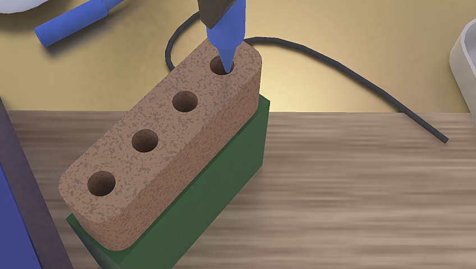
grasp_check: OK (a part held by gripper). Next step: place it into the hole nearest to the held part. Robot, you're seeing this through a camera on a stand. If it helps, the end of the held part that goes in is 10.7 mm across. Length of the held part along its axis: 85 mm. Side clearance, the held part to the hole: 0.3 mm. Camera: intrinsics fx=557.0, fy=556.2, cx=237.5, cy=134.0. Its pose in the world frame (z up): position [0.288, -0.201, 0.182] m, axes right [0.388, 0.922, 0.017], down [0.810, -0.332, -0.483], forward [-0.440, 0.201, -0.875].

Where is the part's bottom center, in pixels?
[227, 70]

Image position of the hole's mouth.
[222, 65]

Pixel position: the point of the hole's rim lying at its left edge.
[209, 65]

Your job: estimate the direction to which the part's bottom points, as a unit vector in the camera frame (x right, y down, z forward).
[0.00, 0.33, 0.95]

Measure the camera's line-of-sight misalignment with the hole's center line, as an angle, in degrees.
36°

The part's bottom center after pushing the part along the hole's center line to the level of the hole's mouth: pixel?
[227, 73]

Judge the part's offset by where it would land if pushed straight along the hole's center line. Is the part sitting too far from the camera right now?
No

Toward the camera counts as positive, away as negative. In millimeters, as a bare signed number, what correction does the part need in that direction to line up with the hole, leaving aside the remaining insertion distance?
-4.9

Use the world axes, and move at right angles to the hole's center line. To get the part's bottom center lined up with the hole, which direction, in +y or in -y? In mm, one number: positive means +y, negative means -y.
-0.5

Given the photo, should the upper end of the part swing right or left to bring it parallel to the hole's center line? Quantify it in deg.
Right, 1°

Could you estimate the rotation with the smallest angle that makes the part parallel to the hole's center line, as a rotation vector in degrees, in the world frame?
[-5, -9, 0]

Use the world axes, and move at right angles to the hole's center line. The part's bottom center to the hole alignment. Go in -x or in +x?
-x

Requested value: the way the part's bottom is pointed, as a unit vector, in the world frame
[-0.15, 0.08, -0.99]

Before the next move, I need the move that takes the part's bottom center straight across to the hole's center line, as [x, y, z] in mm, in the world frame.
[-5.5, -0.5, 0.0]

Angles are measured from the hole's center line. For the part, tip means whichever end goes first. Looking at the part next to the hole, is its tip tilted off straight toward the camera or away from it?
Its tip is tilted off away from the camera.

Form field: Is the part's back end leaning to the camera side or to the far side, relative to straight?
The back end leans 10° to the camera side.

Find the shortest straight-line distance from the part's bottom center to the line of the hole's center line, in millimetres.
5.6 mm
